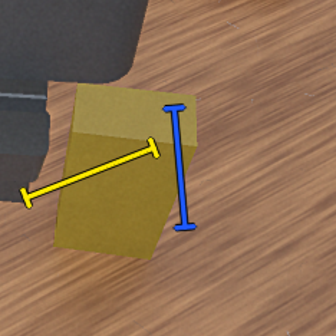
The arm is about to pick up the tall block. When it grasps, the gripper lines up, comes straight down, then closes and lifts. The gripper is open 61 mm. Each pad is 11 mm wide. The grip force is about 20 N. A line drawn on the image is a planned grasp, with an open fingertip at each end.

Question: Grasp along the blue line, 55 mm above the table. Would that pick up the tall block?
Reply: Yes
